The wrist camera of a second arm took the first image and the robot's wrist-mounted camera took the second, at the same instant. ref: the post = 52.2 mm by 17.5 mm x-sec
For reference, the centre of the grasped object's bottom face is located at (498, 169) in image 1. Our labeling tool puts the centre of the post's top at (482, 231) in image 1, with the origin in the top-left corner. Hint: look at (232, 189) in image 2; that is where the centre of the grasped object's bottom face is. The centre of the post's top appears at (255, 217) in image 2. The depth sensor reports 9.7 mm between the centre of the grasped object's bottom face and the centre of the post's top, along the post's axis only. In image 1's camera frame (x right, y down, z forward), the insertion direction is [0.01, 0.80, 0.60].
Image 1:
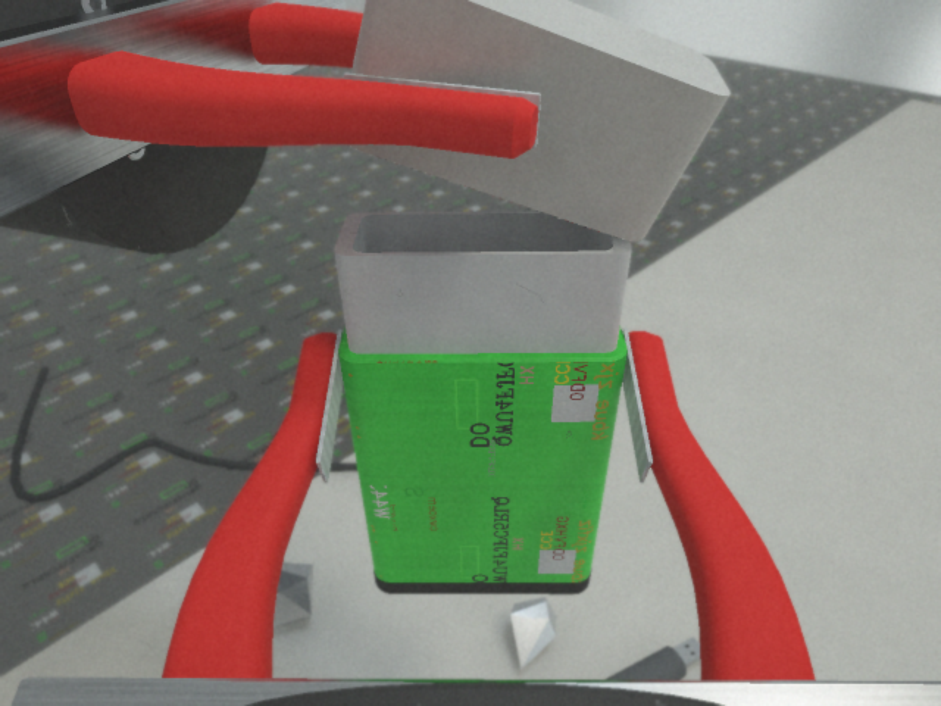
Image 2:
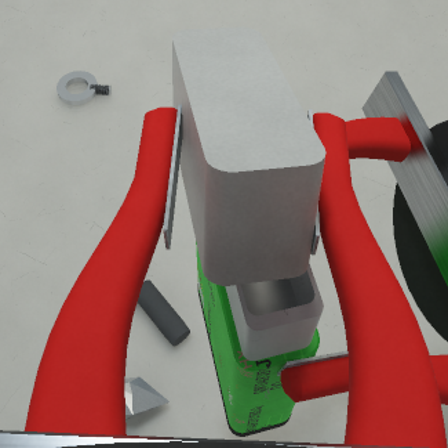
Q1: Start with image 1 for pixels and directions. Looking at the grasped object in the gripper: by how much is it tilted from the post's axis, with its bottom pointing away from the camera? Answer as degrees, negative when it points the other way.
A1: 6

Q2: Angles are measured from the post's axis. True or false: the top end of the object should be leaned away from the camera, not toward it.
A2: True

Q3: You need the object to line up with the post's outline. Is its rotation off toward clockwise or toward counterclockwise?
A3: It's off toward clockwise.

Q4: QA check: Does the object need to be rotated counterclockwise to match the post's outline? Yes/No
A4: Yes

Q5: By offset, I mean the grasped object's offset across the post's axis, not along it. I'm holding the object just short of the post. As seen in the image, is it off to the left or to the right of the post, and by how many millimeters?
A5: To the right, 3.0 mm

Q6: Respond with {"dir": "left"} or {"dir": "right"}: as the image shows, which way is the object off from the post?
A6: {"dir": "right"}

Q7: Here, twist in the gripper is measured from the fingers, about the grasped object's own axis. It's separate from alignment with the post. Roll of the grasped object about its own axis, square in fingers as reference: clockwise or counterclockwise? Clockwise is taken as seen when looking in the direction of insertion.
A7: counterclockwise

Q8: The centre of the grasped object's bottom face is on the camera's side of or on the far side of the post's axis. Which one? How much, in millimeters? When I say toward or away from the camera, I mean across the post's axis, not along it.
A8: far side, 5.3 mm

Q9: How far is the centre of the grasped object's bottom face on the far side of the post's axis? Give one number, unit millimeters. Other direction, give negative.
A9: 5.3

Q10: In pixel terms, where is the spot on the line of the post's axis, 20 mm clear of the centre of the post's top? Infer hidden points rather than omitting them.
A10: (482, 121)

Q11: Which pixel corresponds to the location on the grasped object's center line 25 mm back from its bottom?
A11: (553, 28)

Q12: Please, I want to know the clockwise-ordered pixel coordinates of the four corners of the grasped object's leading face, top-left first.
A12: (360, 95), (633, 190), (646, 248), (333, 143)

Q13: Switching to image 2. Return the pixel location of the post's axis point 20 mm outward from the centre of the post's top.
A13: (260, 171)

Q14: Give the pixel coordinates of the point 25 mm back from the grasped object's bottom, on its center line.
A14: (237, 94)

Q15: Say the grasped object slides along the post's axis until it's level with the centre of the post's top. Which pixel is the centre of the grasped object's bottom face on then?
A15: (231, 210)

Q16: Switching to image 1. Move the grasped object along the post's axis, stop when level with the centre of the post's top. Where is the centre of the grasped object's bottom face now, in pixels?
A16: (498, 219)

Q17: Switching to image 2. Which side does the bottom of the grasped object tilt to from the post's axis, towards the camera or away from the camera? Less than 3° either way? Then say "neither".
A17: towards

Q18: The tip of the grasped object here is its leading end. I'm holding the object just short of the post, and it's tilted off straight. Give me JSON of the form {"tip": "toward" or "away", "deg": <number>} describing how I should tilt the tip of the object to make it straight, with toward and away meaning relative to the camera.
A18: {"tip": "away", "deg": 20}

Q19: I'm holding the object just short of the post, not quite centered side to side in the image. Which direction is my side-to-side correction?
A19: Rightward.

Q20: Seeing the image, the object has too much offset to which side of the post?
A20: The left
